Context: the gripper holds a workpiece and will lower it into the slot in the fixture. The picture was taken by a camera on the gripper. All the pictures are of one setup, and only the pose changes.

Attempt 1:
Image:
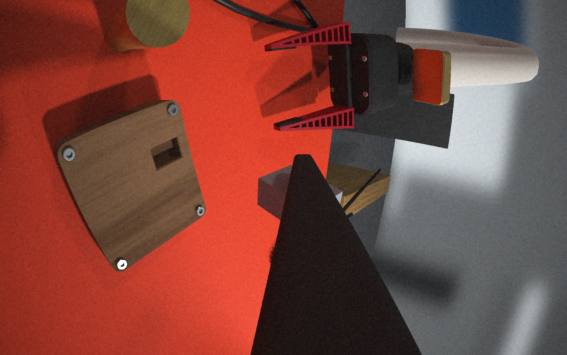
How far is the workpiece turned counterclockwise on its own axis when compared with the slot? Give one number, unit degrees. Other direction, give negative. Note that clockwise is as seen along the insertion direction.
-6.0
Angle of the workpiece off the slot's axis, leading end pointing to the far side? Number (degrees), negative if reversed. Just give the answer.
1.4
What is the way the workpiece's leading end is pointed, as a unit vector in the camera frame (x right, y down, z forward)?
[-0.71, -0.40, 0.58]
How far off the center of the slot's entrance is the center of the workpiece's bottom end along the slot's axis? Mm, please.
70.7 mm

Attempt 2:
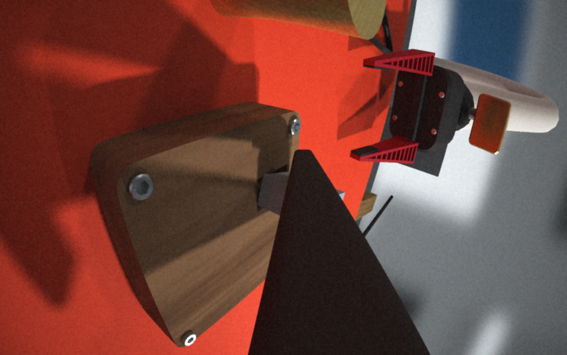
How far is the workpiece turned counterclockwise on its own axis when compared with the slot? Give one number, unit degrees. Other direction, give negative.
-16.6
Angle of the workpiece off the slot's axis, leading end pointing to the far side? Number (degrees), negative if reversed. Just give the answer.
0.3
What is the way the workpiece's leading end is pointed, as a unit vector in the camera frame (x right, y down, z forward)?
[-0.81, -0.31, 0.50]
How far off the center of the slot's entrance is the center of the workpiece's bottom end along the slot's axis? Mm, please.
0.2 mm

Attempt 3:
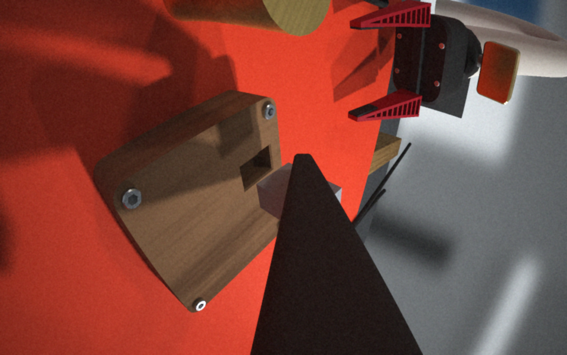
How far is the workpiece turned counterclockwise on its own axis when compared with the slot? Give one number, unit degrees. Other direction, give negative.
-0.7
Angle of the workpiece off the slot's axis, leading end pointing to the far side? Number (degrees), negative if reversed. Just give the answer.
3.5
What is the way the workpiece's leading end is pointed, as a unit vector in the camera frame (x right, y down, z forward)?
[-0.73, -0.38, 0.57]
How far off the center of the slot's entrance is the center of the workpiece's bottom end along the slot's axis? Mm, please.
12.6 mm

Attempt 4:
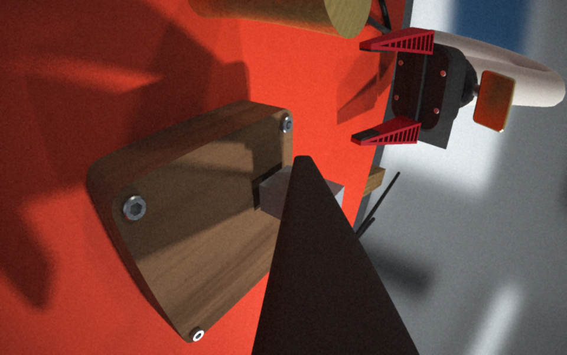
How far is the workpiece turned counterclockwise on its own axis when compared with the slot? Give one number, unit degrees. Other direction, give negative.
0.0
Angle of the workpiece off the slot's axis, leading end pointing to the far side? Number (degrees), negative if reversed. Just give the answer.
0.0
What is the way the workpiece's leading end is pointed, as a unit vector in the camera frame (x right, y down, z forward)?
[-0.81, -0.32, 0.50]
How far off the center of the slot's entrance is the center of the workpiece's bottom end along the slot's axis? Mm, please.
2.1 mm

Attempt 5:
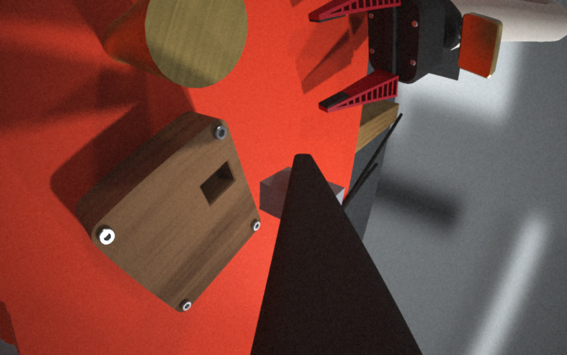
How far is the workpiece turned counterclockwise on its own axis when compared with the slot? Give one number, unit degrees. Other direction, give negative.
-21.0
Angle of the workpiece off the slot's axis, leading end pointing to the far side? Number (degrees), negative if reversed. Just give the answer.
0.0
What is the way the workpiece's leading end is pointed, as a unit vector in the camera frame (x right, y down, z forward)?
[-0.81, -0.32, 0.50]
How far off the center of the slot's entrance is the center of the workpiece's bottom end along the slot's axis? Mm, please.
29.1 mm

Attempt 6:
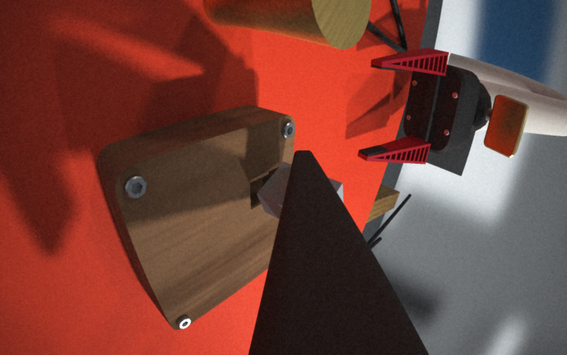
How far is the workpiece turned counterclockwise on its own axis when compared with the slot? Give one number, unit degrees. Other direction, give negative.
23.4
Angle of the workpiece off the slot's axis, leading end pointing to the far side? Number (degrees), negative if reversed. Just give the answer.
-4.0
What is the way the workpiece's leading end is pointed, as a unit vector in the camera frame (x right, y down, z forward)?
[-0.81, -0.32, 0.50]
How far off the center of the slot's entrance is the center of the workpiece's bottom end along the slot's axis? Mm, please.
5.5 mm

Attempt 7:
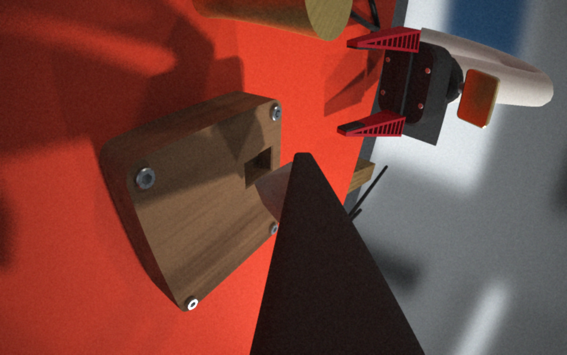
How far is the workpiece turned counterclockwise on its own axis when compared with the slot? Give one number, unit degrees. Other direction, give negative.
15.3
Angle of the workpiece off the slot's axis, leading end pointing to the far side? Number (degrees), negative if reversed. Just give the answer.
23.5
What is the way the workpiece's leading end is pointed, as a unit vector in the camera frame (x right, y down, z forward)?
[-0.48, -0.44, 0.76]
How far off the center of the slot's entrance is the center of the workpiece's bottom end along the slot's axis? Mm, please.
12.5 mm

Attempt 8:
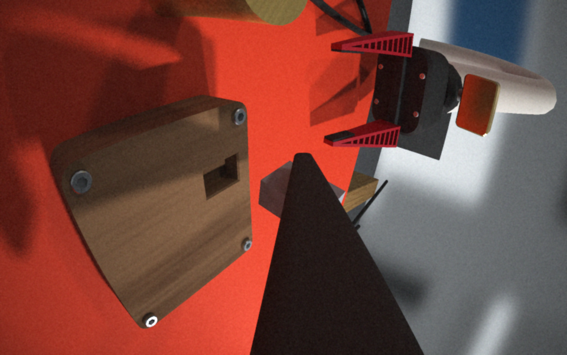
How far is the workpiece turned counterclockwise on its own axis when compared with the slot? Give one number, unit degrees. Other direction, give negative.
2.6
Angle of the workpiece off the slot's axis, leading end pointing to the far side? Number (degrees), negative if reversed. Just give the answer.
-5.8
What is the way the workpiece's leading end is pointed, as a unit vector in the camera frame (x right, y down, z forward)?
[-0.79, -0.46, 0.41]
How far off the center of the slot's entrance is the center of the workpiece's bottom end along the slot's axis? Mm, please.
18.4 mm
